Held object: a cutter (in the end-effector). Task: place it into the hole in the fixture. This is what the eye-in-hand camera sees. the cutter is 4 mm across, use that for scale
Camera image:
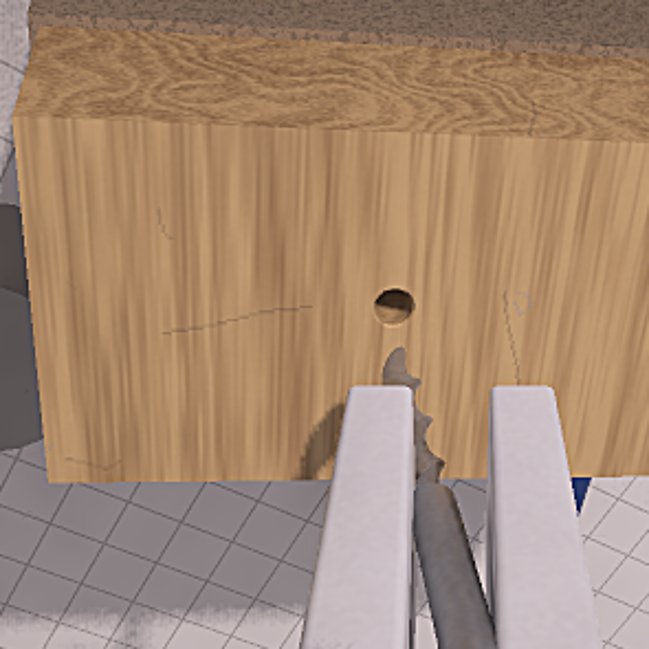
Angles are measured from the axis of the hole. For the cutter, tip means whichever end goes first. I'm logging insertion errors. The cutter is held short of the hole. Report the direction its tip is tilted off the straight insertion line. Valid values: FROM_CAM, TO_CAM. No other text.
FROM_CAM
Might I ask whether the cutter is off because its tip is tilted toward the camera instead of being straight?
No
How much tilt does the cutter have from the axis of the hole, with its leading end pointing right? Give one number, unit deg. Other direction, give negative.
0
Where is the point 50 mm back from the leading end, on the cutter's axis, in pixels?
(458, 605)
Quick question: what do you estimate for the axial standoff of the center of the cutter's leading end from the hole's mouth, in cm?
1.56 cm
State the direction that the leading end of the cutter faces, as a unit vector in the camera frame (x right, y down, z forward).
[-0.12, -0.45, 0.88]
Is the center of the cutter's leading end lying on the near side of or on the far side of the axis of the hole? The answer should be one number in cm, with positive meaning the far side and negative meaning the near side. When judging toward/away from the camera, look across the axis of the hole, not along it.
-0.19
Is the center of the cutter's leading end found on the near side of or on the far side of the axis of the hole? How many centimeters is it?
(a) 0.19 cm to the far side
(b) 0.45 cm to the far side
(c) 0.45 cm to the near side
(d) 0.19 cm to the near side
d
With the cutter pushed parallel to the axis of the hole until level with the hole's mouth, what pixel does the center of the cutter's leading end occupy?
(377, 297)
